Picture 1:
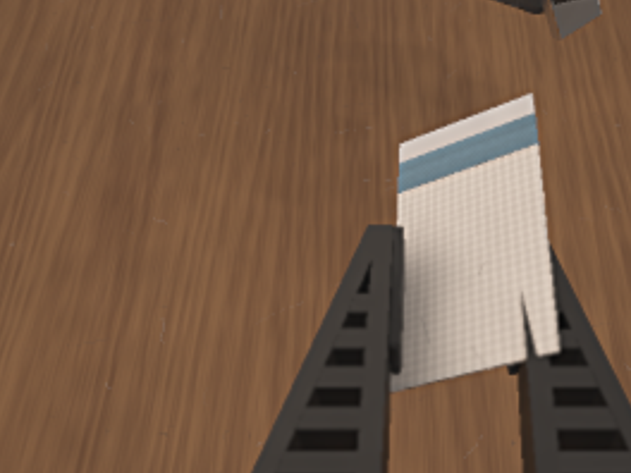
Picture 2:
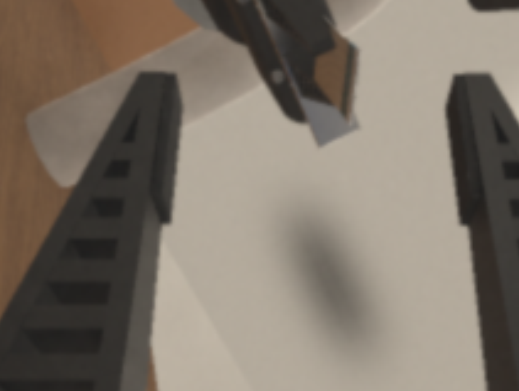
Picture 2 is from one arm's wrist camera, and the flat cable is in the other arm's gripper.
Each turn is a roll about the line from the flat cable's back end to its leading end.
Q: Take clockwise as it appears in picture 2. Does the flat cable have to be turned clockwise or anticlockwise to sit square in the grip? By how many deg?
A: anticlockwise, 28.1 degrees
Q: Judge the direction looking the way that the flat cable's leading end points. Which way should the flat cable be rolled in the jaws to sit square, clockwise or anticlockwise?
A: clockwise
